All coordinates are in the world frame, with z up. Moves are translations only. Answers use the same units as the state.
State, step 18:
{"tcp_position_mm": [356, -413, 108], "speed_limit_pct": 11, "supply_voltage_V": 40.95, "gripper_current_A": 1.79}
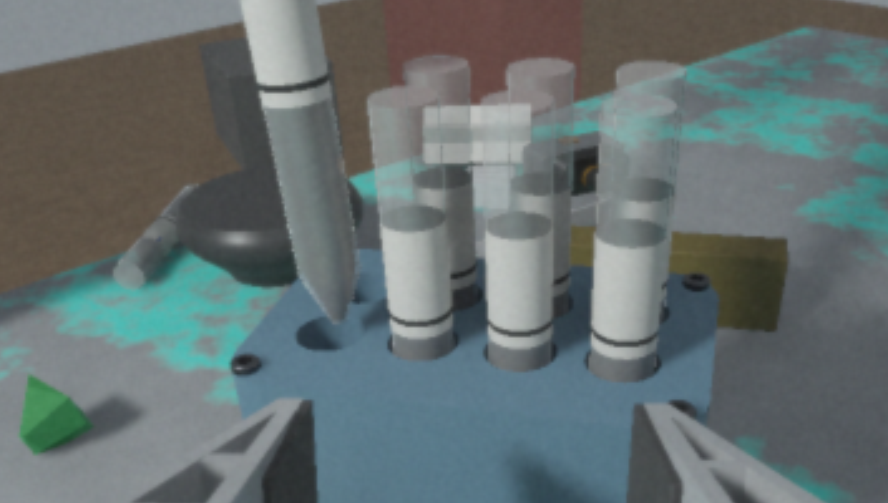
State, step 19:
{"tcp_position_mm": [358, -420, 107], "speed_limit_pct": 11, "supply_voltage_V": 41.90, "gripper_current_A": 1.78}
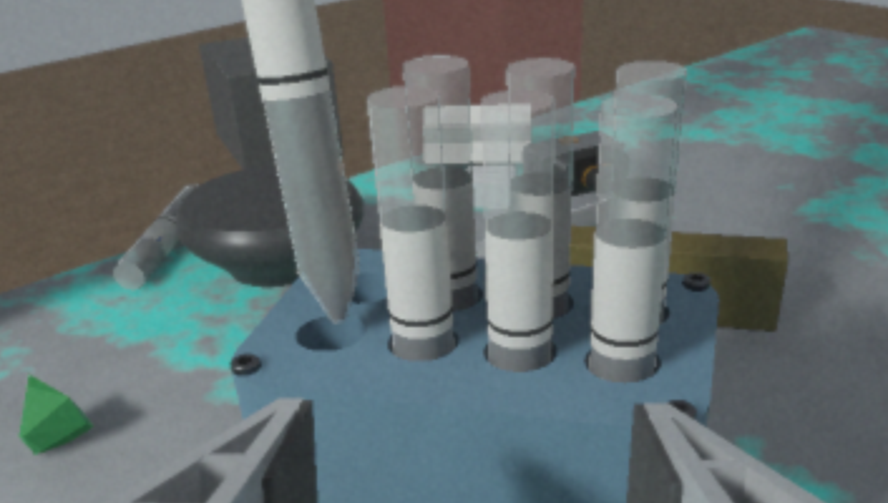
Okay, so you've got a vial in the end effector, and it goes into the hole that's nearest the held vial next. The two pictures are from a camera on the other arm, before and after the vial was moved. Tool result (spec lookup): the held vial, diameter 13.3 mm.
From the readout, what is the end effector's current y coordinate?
-420 mm
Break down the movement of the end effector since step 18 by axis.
[2, -7, -1]
